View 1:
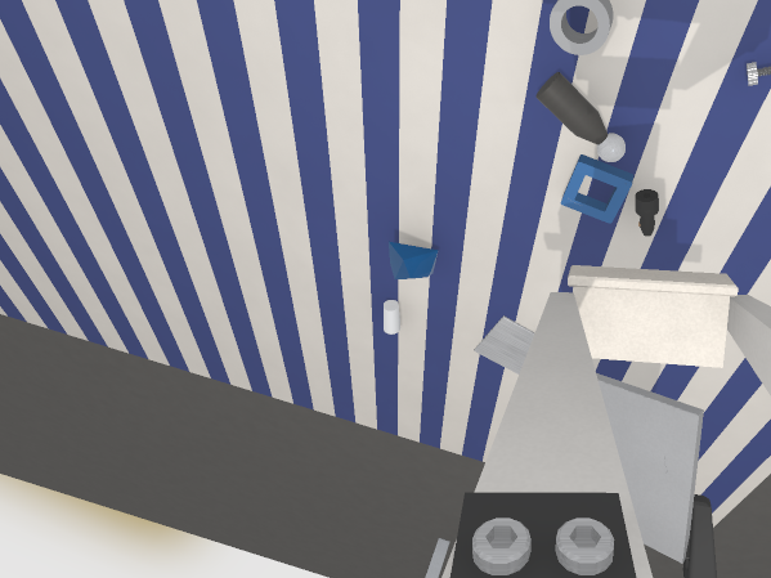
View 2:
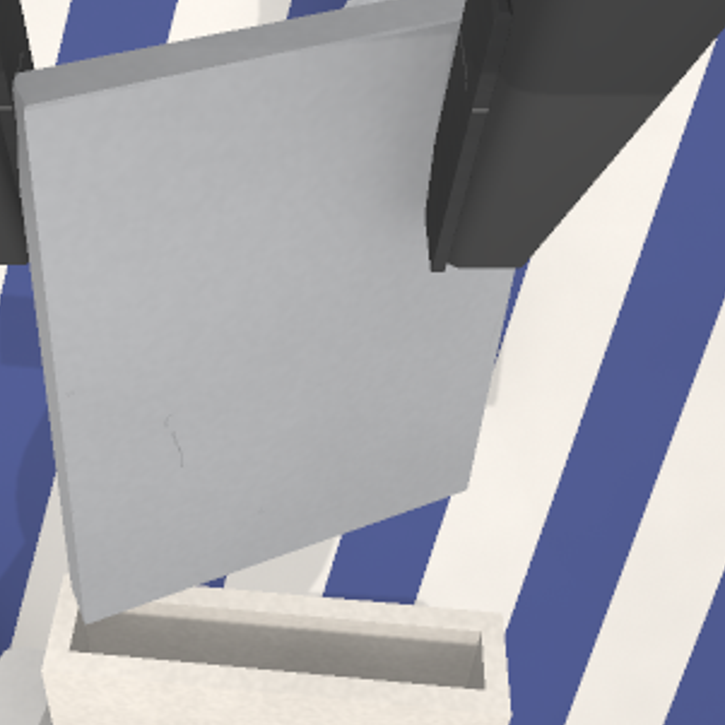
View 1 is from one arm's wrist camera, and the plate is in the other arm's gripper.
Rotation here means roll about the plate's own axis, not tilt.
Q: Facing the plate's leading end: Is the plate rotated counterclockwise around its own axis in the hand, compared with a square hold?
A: No

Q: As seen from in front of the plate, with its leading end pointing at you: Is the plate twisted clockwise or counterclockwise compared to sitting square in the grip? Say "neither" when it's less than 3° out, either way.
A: Clockwise

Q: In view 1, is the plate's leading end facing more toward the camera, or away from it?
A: Toward
